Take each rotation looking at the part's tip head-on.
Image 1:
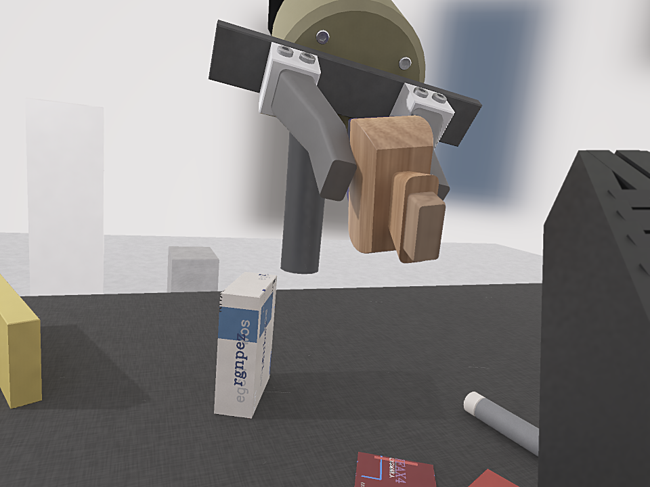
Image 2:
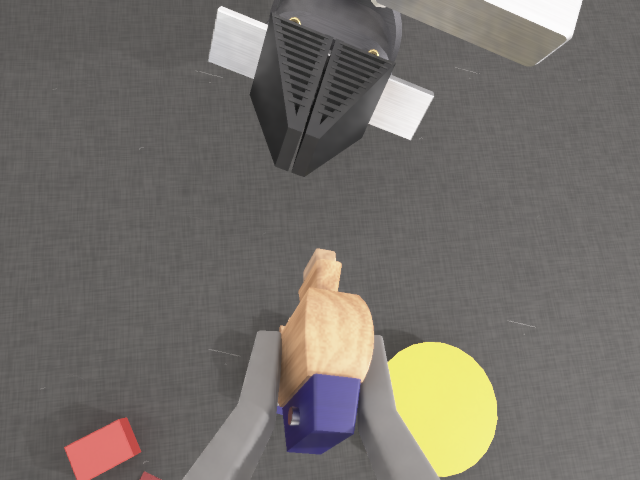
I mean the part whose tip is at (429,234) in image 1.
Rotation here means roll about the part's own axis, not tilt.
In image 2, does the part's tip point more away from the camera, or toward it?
Away

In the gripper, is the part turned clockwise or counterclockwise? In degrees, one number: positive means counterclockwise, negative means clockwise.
+16.9

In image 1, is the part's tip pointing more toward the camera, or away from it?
Toward
